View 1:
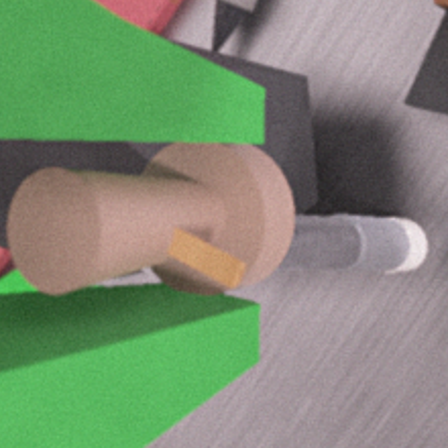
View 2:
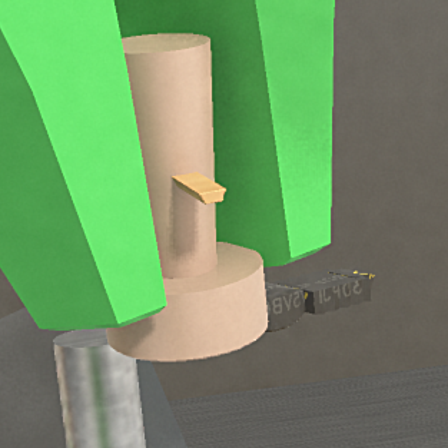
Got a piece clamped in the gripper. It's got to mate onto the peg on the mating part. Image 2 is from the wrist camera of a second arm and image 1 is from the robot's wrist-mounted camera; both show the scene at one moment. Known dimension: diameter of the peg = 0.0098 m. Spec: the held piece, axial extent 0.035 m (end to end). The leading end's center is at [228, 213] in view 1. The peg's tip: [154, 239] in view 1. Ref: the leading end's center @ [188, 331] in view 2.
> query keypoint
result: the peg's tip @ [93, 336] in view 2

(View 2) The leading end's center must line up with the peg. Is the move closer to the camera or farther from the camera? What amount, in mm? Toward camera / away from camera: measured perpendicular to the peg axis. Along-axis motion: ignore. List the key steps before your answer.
View 2: leading end at [188, 331], peg at [93, 336]
View 1: leading end at [228, 213], peg at [154, 239]
Let g be the gap along the axis, d the offset away from view 2's camera, and s the offset to the right in view 2
s ≈ 11.5 mm
In view 2 it looks -0.7 mm out along the axis: 0.97 g + 0.25 d - 0.01 s = -0.7
In view 1 it looks -3.6 mm across the axis (down is positive): -0.63 d - 0.77 s = -3.6
Solving: g = 1.5 mm, d = -8.3 mm
Answer: 8.3 mm farther
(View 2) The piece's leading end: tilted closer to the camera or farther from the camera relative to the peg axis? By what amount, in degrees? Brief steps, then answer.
Leading end at [188, 331]
30 mm back along its center line: [160, 86]
If it were straight, that would be at [163, 81]
The difference has a component of 2.7 px closer to the camera
At about 0.78 px/mm, that's 2.7 / 0.78 = 3.5 mm
Its tail end leans asin(3.5 / 30) = 7° that way, so its leading end points farther from the camera
Answer: 7° farther
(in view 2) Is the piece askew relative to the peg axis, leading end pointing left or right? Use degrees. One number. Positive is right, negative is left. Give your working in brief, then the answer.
Leading end at [188, 331]
30 mm back along its center line: [160, 86]
If it were straight, that would be at [163, 81]
The difference has a component of 3.9 px left
At about 8.87 px/mm, that's 3.9 / 8.87 = 0.4 mm
Its tail end leans asin(0.4 / 30) = 1° that way, so its leading end points right
Answer: 1
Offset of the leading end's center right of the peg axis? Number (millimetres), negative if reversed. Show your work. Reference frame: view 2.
Leading end at [188, 331], peg at [93, 336]
Gap along the axis ≈ 1.5 mm
Pushed straight on, it lands at [189, 343]
Its miss has a component of 95.1 px right
Scale that way ≈ 8.27 px/mm
Offset = 95.1 / 8.27 = 11.5 mm
Answer: 11.5
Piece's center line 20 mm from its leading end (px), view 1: [140, 221]
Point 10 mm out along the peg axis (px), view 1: [107, 238]
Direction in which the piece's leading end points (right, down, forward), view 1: [0.56, 0.10, 0.82]
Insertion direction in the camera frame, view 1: [0.62, 0.18, 0.76]
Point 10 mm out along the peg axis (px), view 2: [83, 258]
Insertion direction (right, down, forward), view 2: [0.05, 0.96, 0.26]
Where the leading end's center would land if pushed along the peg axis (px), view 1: [234, 213]
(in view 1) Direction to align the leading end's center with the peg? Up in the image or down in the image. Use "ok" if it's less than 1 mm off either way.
Down
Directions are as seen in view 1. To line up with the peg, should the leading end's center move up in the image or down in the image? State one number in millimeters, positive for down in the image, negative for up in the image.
4.0
